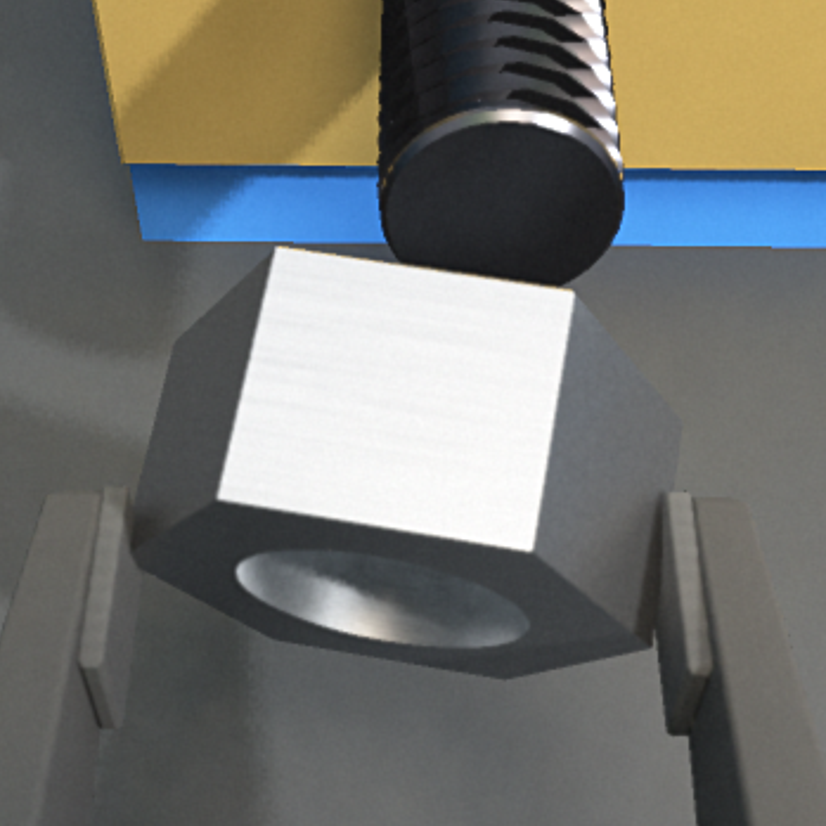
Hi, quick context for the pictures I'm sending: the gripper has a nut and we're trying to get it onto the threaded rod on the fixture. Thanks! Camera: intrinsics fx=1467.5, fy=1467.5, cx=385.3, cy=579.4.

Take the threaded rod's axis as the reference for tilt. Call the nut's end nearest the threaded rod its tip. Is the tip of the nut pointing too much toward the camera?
Yes

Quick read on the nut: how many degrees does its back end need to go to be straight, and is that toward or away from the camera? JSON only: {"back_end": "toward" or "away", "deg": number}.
{"back_end": "toward", "deg": 17}

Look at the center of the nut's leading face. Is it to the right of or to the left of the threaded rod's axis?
Left

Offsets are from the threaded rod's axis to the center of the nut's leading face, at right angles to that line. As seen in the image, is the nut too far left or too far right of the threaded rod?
Too far left
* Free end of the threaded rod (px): (501, 216)
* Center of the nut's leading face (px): (425, 378)
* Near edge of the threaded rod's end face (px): (502, 120)
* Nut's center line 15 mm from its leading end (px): (394, 541)
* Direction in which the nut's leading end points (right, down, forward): [0.18, -0.94, 0.29]
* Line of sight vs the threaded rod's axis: 41 degrees
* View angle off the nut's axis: 65 degrees
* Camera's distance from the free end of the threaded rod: 14.2 cm

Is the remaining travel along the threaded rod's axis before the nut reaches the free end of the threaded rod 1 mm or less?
No
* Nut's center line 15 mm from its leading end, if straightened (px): (426, 517)
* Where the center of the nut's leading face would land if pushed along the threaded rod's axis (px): (425, 215)
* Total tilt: 20 degrees
